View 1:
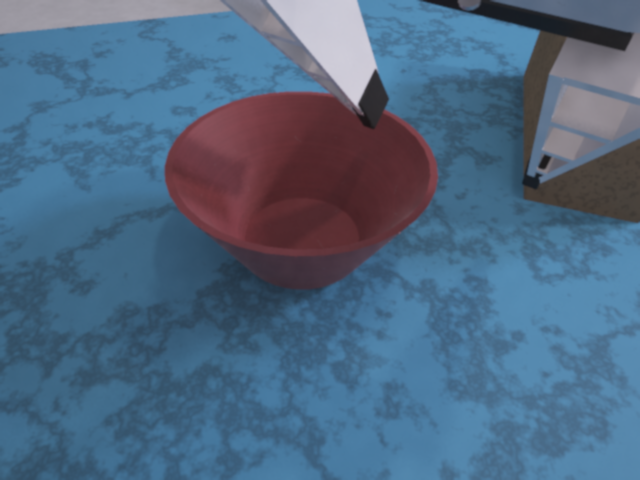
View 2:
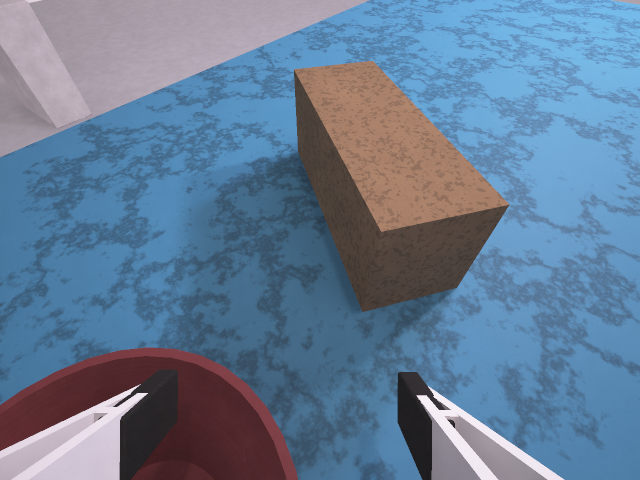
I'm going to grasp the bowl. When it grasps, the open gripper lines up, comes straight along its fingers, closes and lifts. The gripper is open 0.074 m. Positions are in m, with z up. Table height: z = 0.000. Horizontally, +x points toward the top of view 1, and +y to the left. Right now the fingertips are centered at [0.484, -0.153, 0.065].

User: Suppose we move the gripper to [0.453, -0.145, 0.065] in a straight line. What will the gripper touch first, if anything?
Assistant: Nothing
